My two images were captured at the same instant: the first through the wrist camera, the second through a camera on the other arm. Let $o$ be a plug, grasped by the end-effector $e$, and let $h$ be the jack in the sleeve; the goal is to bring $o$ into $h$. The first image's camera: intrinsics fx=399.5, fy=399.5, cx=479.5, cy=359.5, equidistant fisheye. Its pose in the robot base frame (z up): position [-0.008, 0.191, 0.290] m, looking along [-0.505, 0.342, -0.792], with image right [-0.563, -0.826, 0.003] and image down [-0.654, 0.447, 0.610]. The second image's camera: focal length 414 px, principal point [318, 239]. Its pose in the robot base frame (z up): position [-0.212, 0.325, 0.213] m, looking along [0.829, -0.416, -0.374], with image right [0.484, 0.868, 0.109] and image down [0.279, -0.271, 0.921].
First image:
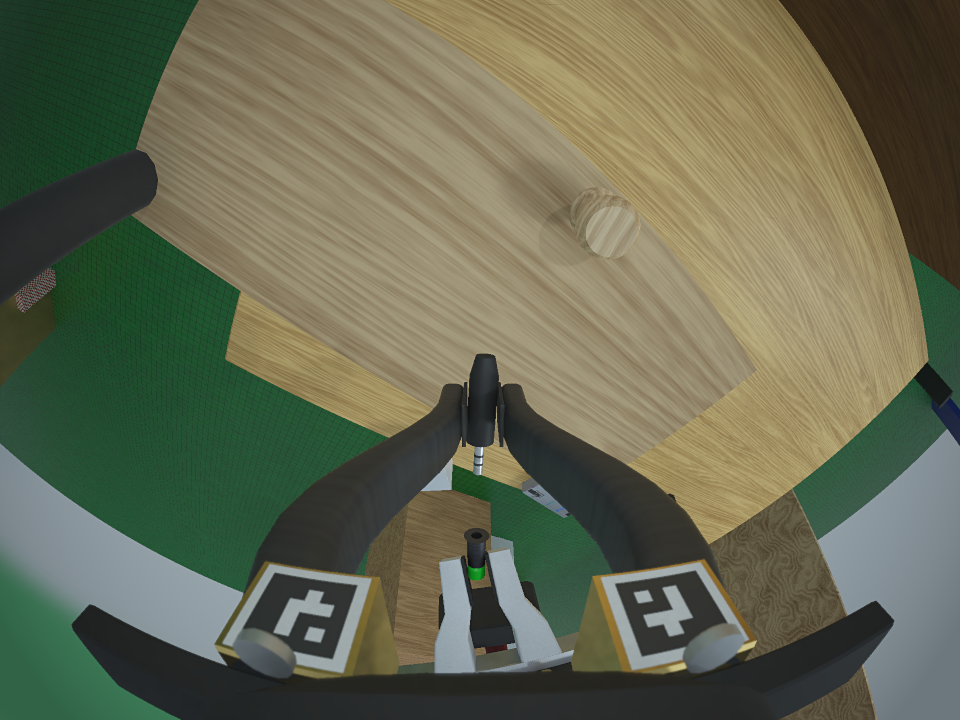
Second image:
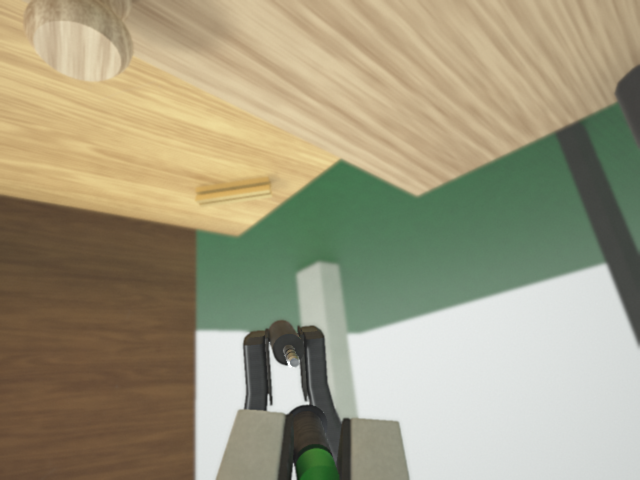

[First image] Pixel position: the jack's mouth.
[476, 535]
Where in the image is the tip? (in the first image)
[477, 473]
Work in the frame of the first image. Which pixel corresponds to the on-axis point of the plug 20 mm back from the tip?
[480, 425]
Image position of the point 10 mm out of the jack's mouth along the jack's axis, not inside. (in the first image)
[476, 515]
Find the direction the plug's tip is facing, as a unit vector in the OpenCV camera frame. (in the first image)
[-0.06, 0.96, 0.26]
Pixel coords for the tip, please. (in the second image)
[294, 362]
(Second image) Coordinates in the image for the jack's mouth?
[305, 426]
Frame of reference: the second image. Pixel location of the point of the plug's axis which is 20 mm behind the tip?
[286, 345]
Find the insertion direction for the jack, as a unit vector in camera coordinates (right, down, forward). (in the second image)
[0.14, 0.01, -0.99]
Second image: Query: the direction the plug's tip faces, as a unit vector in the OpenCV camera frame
[0.18, -0.01, -0.98]
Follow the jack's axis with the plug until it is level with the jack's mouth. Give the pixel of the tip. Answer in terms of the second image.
[303, 396]
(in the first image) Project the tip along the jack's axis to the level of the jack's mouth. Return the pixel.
[476, 525]
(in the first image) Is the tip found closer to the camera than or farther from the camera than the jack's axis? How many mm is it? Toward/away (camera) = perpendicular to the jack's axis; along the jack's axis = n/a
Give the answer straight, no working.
6.7 mm farther
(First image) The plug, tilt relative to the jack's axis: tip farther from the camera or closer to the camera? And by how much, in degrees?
1 deg farther
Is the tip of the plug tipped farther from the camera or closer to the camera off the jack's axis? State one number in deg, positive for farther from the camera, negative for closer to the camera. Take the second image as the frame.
0
